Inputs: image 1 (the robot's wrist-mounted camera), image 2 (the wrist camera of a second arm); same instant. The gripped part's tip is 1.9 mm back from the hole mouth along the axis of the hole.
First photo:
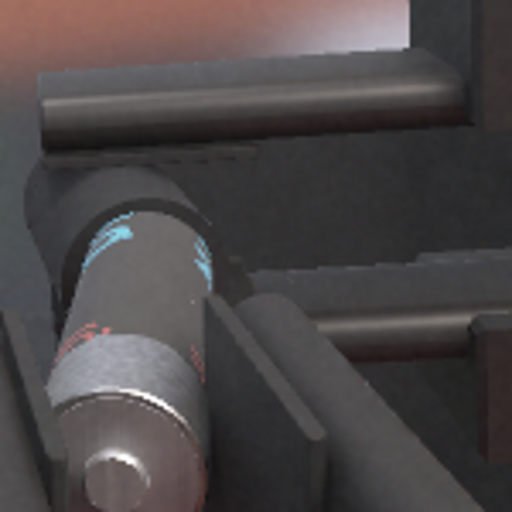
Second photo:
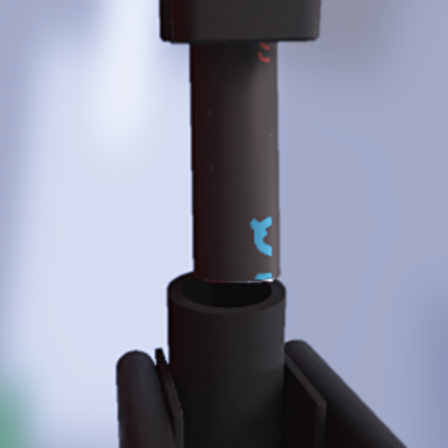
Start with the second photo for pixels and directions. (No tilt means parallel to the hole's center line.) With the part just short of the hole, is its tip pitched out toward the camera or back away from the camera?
Out toward the camera

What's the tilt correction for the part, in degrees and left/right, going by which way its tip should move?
2° left
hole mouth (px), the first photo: (145, 281)
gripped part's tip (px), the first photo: (148, 272)
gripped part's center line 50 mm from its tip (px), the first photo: (115, 477)
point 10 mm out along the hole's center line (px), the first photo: (165, 312)
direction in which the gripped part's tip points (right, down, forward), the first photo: [0.18, -0.15, 0.97]
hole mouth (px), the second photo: (225, 288)
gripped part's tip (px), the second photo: (236, 277)
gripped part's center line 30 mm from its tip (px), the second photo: (233, 93)
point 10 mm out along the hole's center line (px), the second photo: (226, 230)
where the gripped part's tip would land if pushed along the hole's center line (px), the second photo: (236, 288)
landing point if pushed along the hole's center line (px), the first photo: (145, 266)

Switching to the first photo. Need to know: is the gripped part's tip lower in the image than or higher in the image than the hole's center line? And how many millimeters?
higher, 1.7 mm

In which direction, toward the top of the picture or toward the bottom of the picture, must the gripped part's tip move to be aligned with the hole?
down

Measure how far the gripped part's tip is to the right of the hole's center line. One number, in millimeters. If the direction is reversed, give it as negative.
-0.1
